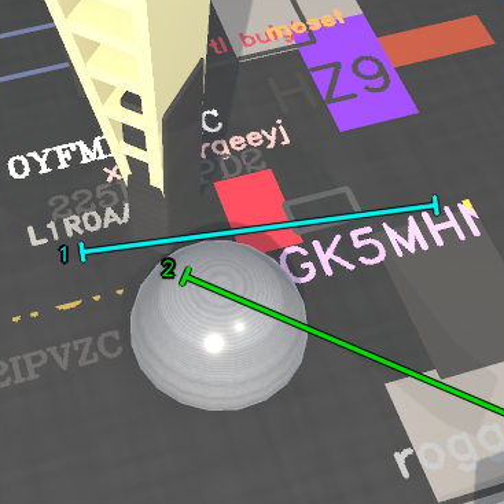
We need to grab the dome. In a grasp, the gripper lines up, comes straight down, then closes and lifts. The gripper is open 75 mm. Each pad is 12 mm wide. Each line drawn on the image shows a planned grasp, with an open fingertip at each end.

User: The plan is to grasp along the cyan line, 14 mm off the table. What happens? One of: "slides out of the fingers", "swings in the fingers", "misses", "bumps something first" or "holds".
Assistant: slides out of the fingers
